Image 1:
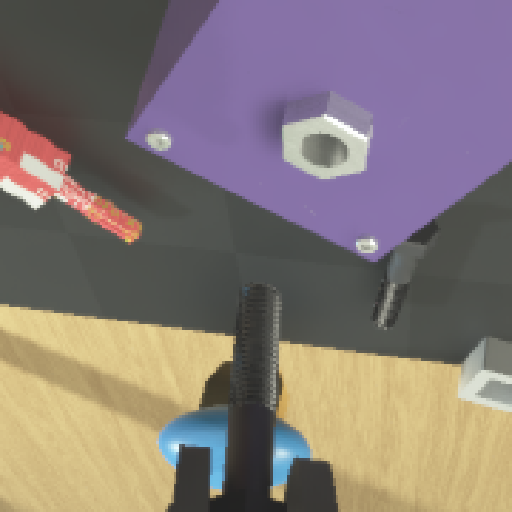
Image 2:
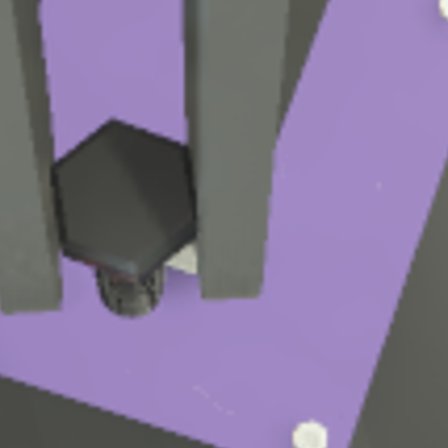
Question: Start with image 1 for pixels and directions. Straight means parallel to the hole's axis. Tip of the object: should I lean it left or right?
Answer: Right.
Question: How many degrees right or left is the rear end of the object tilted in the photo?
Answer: 7° right.
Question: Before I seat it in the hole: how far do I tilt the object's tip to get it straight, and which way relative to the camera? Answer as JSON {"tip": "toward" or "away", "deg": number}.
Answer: {"tip": "toward", "deg": 13}
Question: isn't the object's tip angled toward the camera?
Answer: no
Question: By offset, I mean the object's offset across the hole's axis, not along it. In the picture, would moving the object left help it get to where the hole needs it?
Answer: No
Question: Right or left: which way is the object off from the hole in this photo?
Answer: It's off to the left.
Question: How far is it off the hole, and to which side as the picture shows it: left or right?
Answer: 5.4 mm to the left
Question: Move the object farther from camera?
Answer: No
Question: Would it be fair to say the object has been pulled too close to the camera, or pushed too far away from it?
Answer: pushed
